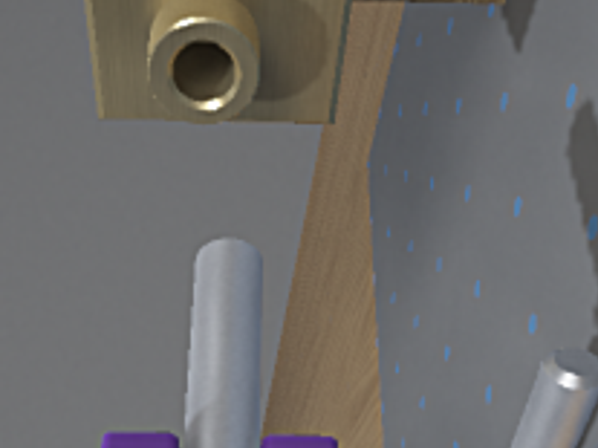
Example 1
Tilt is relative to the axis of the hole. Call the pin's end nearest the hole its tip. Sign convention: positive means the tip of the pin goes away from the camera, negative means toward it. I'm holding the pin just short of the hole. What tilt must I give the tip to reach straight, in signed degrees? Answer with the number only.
3
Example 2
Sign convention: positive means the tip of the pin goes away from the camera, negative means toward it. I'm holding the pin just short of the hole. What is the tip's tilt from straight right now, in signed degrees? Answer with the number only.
-3
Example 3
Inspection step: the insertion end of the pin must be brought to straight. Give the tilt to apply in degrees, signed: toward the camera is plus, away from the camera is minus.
-3°
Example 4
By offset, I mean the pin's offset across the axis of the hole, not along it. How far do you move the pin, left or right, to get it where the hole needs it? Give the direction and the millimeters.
5.3 mm left
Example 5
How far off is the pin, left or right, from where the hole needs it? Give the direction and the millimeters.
5.3 mm right
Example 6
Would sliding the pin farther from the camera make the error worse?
Yes
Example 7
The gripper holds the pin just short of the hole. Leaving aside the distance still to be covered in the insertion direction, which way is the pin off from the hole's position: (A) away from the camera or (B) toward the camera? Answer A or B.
A
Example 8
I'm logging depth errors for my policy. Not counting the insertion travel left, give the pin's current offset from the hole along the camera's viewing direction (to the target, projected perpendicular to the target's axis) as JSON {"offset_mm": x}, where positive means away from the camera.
{"offset_mm": 3.4}
